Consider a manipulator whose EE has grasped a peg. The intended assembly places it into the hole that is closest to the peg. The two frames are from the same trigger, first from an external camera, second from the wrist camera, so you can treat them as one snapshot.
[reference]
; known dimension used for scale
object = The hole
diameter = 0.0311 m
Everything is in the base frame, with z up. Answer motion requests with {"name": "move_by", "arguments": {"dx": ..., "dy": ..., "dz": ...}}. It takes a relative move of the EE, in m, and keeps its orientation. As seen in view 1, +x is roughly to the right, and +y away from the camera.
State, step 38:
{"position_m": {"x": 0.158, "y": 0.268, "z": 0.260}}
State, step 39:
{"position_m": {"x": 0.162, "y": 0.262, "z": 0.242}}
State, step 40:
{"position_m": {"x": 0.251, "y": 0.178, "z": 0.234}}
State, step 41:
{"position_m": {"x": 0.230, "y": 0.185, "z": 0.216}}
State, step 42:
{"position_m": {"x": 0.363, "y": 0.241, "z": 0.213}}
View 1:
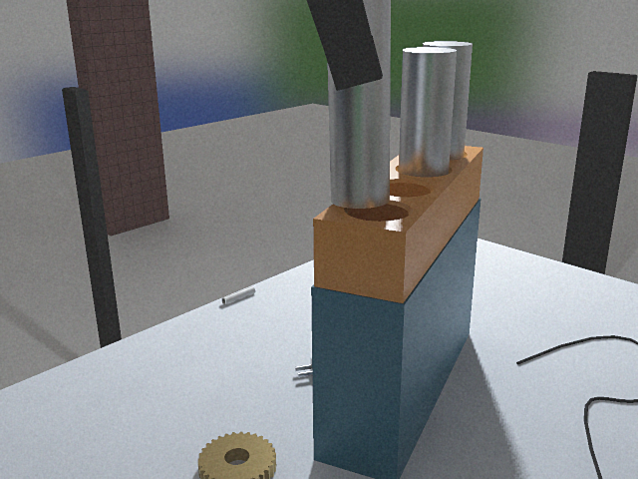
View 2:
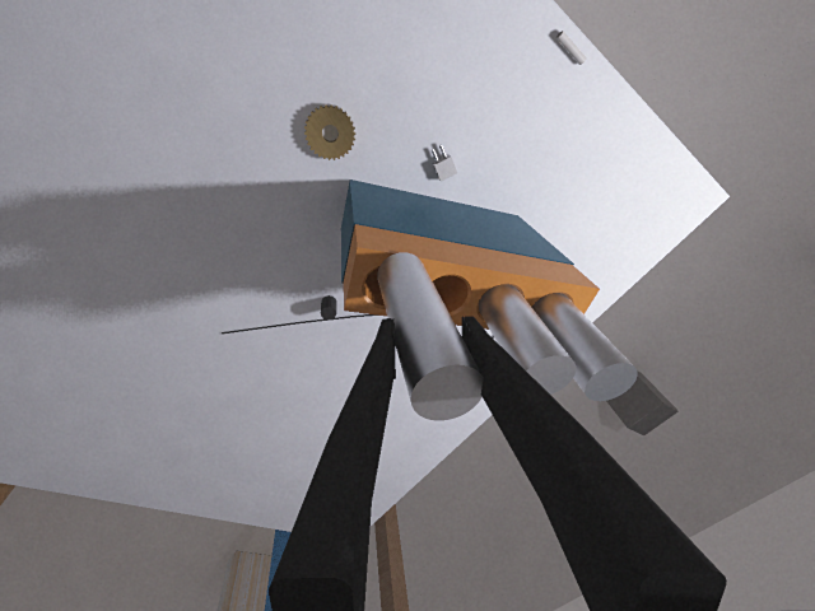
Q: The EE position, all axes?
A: {"x": 0.363, "y": 0.241, "z": 0.213}

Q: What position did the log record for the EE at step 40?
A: {"x": 0.251, "y": 0.178, "z": 0.234}
